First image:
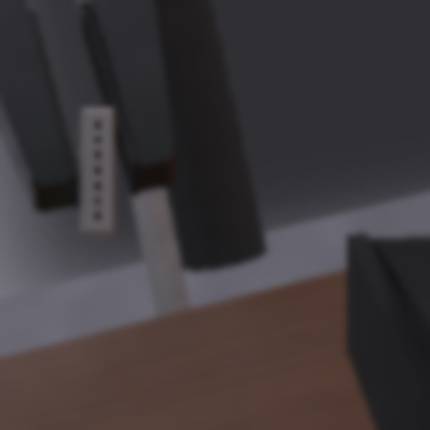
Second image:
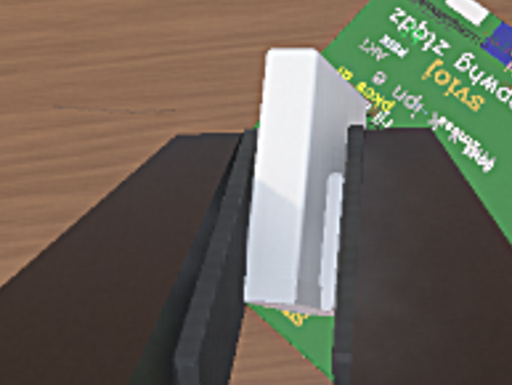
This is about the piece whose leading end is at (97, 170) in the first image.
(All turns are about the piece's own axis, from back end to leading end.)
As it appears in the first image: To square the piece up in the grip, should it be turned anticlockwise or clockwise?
anticlockwise

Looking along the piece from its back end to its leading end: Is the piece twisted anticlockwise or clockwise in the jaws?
anticlockwise

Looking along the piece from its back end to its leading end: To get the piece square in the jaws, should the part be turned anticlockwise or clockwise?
clockwise
